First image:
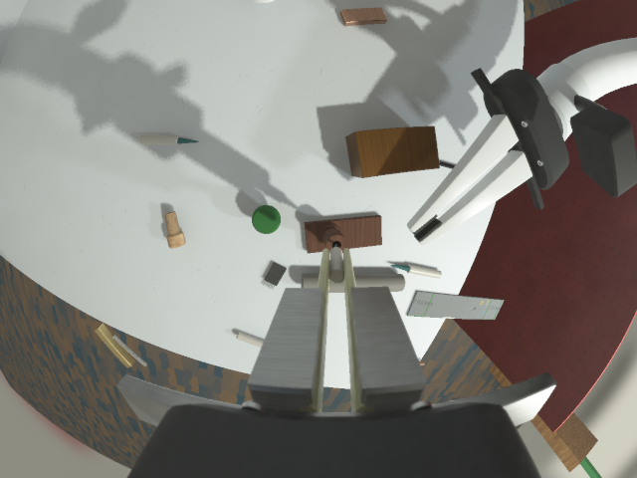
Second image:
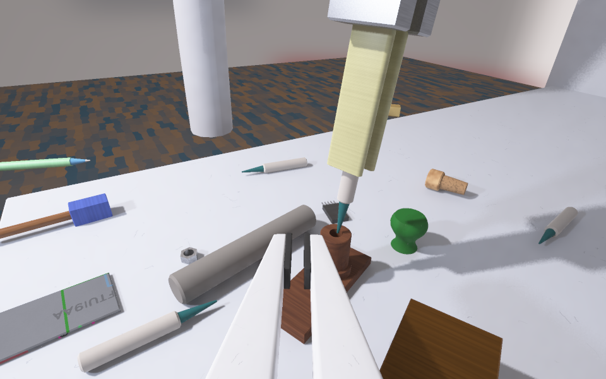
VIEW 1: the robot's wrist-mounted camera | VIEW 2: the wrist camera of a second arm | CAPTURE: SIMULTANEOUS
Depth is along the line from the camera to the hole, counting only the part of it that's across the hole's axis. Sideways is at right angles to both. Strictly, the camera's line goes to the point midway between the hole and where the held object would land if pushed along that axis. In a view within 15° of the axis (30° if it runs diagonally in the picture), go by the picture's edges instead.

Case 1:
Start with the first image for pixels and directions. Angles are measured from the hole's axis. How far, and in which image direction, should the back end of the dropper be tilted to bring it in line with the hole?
8° to the right
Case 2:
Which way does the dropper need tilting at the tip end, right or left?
Left
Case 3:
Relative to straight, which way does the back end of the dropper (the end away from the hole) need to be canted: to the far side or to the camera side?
Far side
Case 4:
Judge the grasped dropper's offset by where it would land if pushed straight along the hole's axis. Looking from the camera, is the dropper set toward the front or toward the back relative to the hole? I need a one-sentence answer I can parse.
It is set toward the front.
